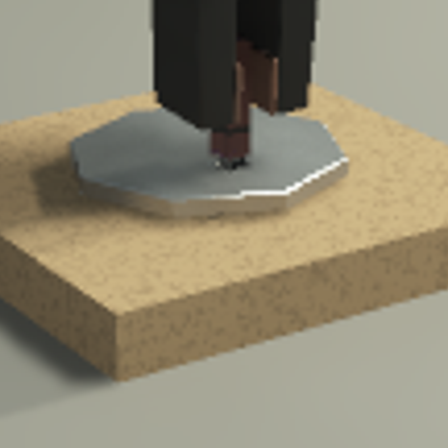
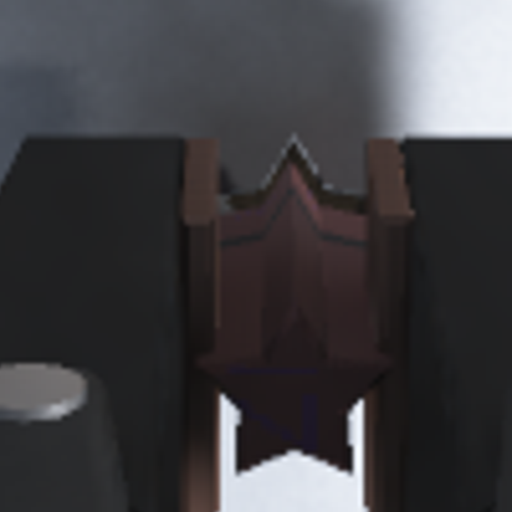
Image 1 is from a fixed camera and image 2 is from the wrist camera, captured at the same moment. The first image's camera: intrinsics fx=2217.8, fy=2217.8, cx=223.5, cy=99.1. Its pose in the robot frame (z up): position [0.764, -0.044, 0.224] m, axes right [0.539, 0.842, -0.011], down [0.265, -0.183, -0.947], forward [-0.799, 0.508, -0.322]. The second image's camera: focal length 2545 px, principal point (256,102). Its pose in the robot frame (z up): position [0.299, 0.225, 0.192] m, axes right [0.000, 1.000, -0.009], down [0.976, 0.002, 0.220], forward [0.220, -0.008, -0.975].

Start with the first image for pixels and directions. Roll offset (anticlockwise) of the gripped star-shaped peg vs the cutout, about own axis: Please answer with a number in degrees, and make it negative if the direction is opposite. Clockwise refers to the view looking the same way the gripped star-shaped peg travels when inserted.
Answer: 0
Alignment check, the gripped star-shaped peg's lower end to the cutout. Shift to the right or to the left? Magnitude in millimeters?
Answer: 0.2 mm right
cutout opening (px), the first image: (231,163)
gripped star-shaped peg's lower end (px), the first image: (230,154)
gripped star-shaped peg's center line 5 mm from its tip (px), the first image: (230,134)
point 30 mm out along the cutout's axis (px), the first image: (229,44)
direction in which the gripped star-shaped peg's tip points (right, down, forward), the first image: [0.01, 0.95, 0.32]
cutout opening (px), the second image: (293,229)
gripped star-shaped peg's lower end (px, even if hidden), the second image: (290,240)
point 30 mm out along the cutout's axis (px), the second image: (297,386)
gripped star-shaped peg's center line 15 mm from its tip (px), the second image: (292,313)
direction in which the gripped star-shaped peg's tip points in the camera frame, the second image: [0.01, -0.22, 0.97]
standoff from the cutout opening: 2.5 mm
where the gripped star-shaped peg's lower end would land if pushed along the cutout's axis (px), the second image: (290,229)
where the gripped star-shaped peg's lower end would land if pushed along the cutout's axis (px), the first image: (230,163)
